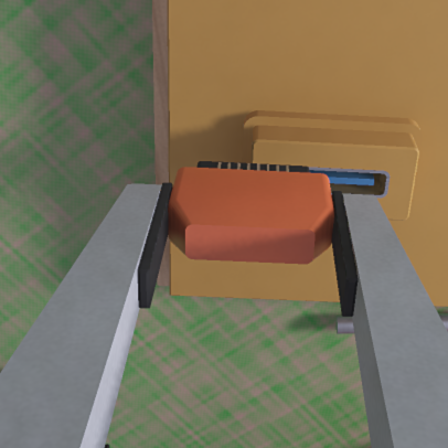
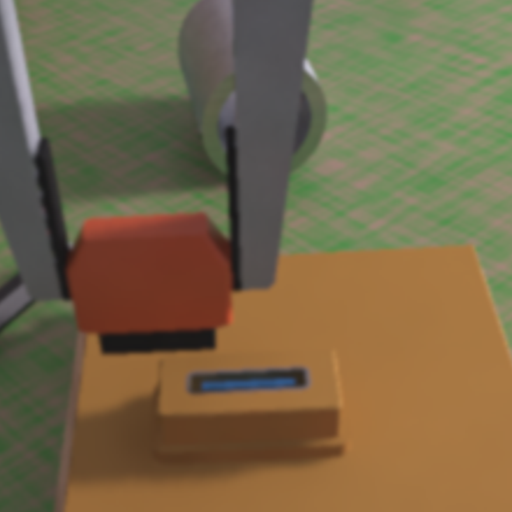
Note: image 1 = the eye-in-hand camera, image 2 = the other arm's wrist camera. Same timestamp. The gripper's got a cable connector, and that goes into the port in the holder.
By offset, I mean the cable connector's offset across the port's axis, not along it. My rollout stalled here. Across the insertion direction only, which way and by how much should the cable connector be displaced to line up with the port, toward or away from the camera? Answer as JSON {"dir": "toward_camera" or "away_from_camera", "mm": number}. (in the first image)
{"dir": "away_from_camera", "mm": 6.2}
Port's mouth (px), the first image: (332, 182)
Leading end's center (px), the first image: (253, 173)
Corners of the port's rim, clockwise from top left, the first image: (280, 168), (387, 173), (384, 195), (278, 190)
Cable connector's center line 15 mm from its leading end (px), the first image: (251, 212)
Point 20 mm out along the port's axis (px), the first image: (341, 232)
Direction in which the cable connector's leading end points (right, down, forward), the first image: [-0.02, -0.45, 0.89]
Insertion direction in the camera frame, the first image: [-0.02, -0.45, 0.89]
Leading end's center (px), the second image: (159, 345)
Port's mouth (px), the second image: (248, 380)
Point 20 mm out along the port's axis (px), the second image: (245, 293)
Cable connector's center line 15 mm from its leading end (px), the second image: (151, 278)
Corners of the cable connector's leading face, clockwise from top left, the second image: (102, 340), (216, 334), (216, 350), (100, 356)
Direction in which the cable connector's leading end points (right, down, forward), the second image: [0.06, 0.67, 0.74]
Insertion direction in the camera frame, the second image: [0.07, 0.67, 0.74]
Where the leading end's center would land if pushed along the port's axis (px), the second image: (161, 370)
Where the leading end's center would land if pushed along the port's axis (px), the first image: (253, 160)
